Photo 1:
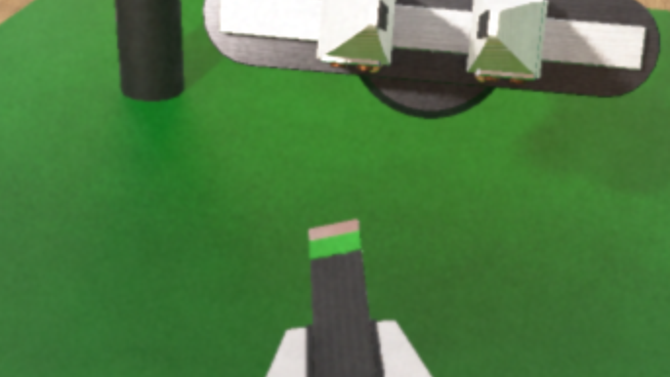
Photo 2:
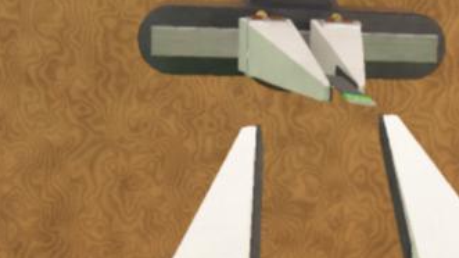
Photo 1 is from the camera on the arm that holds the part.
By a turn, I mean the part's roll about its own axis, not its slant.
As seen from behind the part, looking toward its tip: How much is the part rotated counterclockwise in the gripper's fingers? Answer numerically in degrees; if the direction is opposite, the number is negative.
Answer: 8
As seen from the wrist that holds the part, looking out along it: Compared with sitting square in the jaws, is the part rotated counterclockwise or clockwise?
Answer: counterclockwise
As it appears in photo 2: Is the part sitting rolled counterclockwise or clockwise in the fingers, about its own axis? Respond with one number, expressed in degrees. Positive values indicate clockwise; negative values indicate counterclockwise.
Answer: 8
